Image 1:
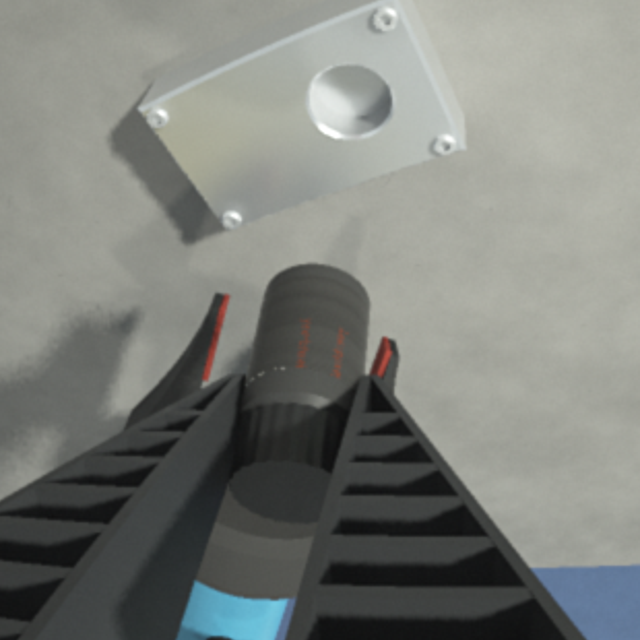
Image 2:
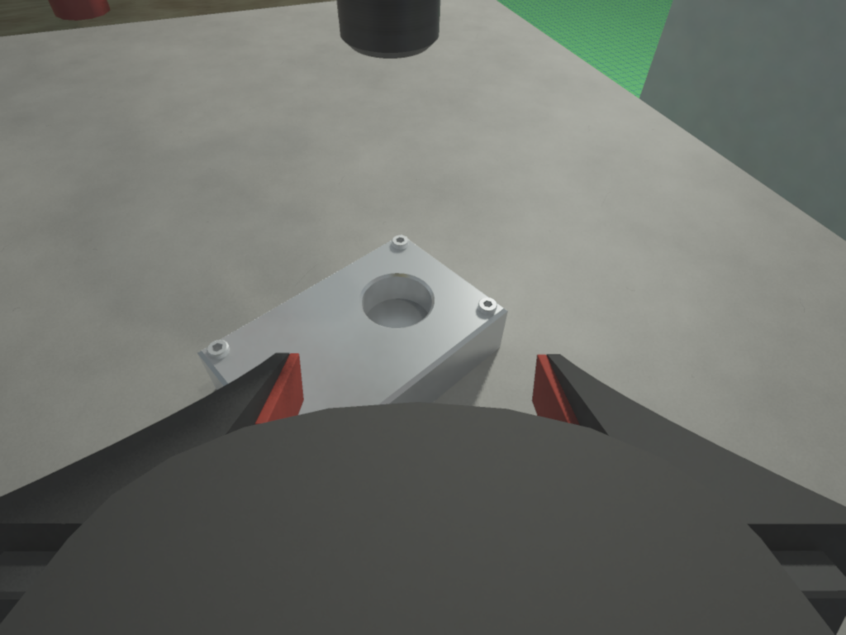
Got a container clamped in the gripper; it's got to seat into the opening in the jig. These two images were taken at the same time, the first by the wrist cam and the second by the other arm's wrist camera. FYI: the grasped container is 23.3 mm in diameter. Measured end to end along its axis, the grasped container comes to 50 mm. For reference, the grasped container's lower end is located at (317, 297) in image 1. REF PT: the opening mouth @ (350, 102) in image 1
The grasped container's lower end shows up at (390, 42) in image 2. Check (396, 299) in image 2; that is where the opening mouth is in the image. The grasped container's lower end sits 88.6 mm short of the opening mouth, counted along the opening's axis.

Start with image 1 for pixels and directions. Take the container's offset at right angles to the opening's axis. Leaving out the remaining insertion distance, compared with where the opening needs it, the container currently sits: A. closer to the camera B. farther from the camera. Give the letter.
A

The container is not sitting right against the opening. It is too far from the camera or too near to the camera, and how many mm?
Too near to the camera, by 1.0 mm.

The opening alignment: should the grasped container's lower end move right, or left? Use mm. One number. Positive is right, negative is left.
-0.4

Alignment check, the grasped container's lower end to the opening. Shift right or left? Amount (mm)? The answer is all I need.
Left, 0.4 mm
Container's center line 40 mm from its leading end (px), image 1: (295, 449)
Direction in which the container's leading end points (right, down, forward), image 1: [0.01, -0.79, 0.61]
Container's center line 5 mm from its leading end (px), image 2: (389, 19)
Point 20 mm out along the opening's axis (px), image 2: (395, 259)
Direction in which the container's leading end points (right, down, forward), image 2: [-0.02, 0.67, 0.74]
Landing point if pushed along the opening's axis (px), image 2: (397, 297)
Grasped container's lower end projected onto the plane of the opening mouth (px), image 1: (351, 100)

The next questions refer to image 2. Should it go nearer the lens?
Yes

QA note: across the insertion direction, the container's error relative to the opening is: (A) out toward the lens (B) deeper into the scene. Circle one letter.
B

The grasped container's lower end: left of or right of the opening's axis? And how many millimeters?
Right, 0.3 mm
